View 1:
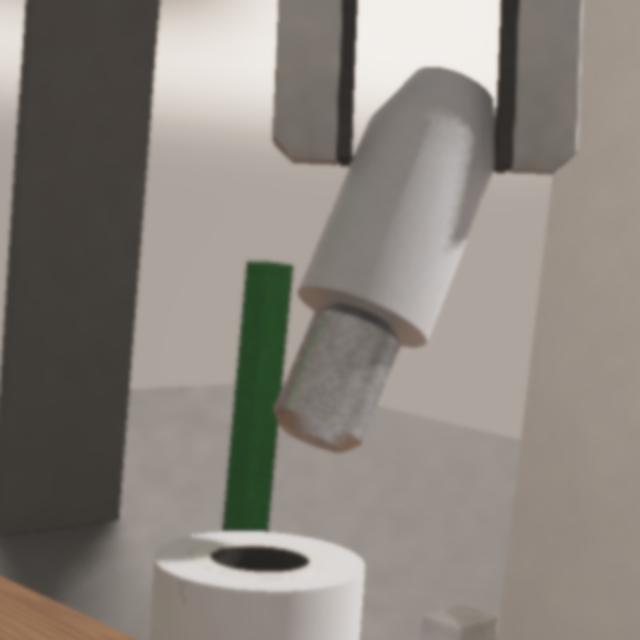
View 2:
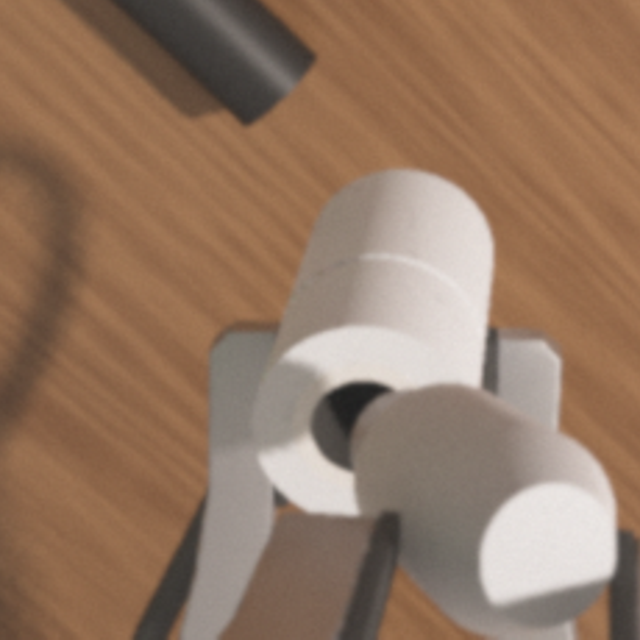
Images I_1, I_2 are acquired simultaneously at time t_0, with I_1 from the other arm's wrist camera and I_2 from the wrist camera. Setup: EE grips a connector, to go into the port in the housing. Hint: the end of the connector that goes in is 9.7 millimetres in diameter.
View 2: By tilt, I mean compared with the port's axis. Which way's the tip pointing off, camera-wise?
Away from the camera.

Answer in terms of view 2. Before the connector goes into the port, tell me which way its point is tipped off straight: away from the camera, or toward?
Away

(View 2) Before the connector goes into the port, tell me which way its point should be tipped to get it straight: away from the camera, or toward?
Toward

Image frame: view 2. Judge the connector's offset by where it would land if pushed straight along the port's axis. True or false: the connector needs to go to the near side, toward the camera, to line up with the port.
False

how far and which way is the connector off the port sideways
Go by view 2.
3.6 mm right

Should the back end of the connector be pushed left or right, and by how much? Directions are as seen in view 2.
Left, 15°
